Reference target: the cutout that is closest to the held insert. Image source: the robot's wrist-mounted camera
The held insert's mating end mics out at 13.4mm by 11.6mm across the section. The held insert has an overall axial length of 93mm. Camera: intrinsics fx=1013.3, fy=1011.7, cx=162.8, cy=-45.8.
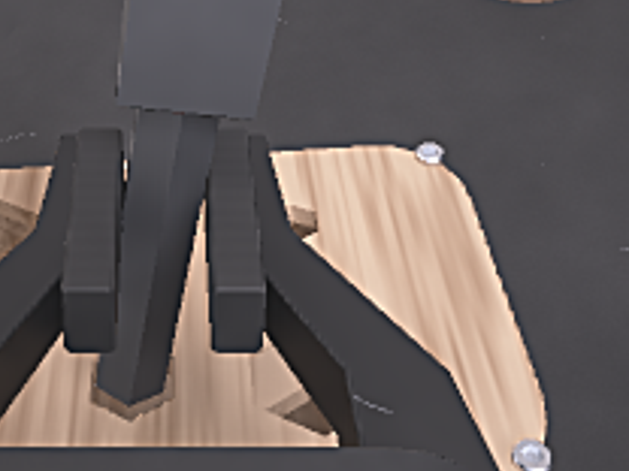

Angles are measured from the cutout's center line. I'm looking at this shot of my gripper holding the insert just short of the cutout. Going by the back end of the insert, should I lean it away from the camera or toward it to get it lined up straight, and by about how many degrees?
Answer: Away from the camera, 3°
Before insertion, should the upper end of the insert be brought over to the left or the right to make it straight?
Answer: left
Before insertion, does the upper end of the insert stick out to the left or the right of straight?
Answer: right
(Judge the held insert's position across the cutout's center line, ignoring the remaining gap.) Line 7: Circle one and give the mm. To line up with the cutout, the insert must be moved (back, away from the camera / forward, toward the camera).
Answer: Back, away from the camera, 1.0 mm
